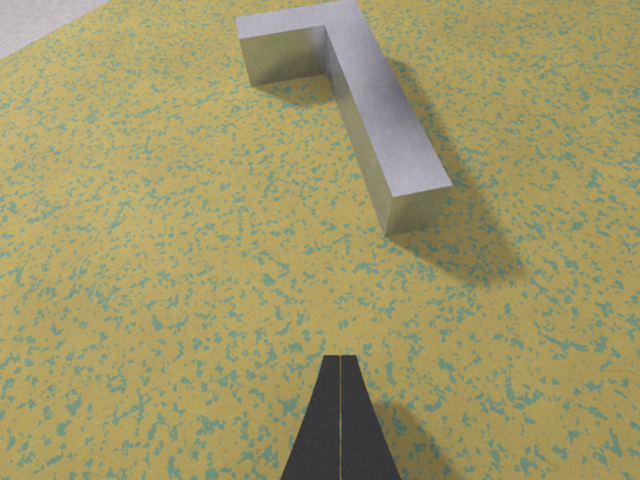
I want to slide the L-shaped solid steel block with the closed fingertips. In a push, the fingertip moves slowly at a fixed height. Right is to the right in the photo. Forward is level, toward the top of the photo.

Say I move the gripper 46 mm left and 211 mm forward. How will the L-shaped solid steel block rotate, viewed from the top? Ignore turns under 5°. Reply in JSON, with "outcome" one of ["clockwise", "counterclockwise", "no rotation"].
{"outcome": "clockwise"}

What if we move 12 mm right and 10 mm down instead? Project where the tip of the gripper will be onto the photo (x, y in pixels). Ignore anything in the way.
(371, 366)

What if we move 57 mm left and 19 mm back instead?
(167, 423)

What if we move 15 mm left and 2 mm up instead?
(295, 361)
